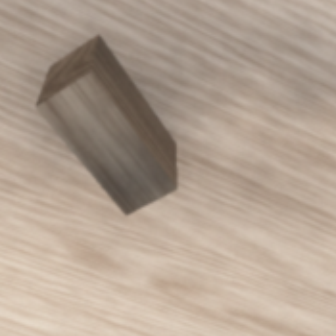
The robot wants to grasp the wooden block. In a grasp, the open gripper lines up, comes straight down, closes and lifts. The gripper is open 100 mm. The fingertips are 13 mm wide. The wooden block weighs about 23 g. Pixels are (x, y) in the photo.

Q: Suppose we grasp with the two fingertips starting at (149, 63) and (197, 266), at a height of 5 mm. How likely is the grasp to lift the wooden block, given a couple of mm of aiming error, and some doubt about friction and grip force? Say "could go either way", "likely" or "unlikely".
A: unlikely
